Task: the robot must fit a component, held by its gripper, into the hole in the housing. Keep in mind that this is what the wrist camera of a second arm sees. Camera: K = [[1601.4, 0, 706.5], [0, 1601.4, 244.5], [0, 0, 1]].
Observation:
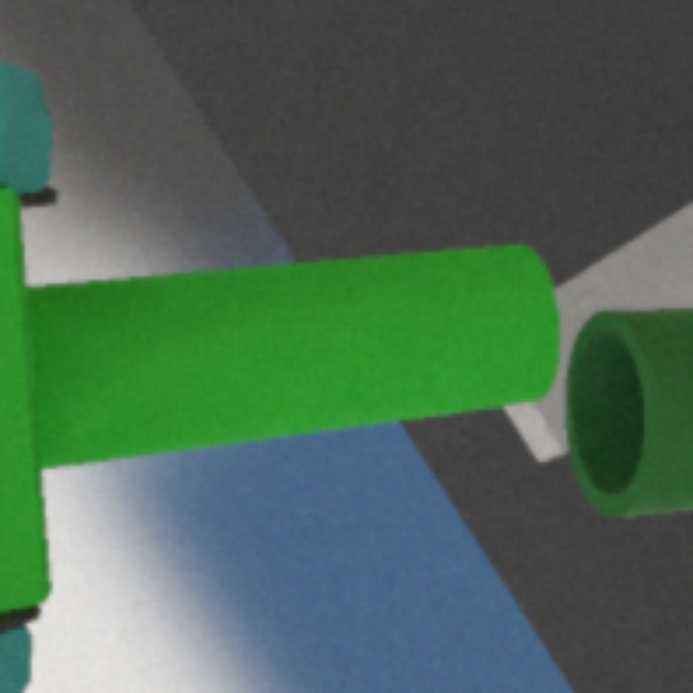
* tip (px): x=526, y=323
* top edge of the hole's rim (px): x=604, y=330
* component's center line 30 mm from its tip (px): x=88, y=371
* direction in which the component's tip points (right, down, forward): [0.86, -0.08, 0.51]
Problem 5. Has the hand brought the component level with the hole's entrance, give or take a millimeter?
no
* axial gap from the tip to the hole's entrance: 4.8 mm
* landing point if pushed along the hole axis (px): x=586, y=321
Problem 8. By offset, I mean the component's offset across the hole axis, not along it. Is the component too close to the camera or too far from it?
Too far
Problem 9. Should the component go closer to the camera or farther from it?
Closer
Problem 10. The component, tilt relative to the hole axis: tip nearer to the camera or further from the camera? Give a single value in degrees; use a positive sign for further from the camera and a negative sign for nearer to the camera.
1
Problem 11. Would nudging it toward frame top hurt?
Yes
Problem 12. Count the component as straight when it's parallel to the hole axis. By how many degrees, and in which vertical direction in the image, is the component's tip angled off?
4° up
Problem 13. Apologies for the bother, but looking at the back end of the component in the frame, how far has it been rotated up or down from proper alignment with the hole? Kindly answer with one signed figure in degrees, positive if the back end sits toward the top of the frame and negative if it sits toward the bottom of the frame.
-4°
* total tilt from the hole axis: 5°
